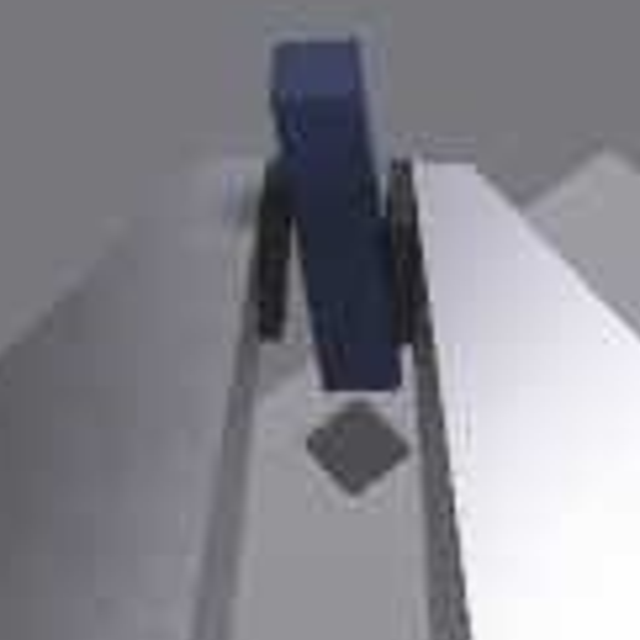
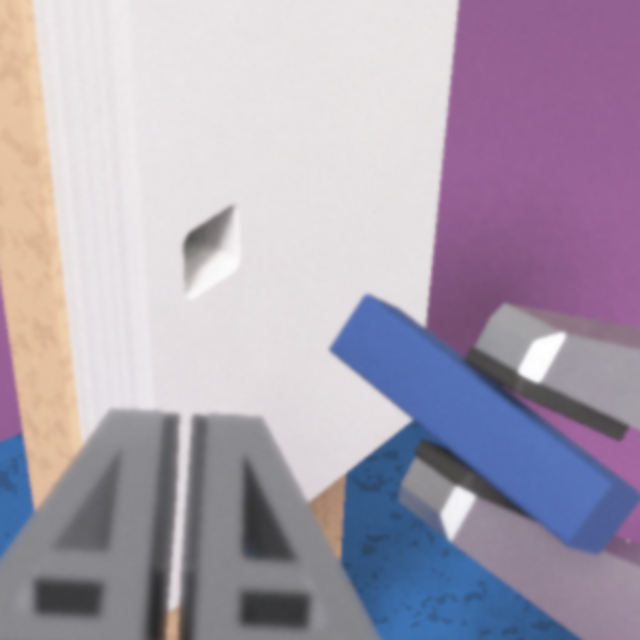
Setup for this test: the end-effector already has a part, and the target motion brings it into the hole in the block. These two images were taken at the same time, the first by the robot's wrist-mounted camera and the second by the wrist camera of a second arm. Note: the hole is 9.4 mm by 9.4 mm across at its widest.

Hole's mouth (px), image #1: [355, 446]
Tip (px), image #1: [362, 359]
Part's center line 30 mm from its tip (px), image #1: [327, 147]
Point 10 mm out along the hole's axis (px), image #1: [356, 397]
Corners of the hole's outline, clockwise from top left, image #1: [298, 440], [359, 395], [413, 452], [351, 500]
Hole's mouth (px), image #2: [211, 251]
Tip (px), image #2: [364, 329]
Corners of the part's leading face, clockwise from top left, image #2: [365, 291], [401, 308], [363, 365], [326, 350]
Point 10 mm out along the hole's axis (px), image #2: [270, 283]
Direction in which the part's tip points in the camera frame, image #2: [-0.57, -0.61, 0.55]
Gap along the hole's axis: 22.7 mm
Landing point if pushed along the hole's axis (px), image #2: [227, 255]
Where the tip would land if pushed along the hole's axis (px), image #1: [358, 474]
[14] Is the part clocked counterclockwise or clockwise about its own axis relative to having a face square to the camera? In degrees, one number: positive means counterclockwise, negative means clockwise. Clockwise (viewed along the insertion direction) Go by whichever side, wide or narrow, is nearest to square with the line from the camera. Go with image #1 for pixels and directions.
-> -8
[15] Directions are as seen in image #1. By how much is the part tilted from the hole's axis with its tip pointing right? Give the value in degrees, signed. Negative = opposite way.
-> 8
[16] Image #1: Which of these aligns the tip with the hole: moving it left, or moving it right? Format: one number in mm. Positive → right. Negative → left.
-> -0.4
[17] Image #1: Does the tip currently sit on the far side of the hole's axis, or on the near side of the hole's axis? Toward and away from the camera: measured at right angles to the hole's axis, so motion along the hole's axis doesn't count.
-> Near side
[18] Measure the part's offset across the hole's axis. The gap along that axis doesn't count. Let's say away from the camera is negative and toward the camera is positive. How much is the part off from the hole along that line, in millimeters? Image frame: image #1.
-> +3.4 mm
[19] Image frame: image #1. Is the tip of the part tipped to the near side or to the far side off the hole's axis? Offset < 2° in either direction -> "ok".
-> Near side
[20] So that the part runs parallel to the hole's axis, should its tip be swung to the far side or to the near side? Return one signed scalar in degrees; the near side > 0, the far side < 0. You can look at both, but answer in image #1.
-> -7
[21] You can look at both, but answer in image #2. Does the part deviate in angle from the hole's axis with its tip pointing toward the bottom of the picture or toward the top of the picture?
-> Up
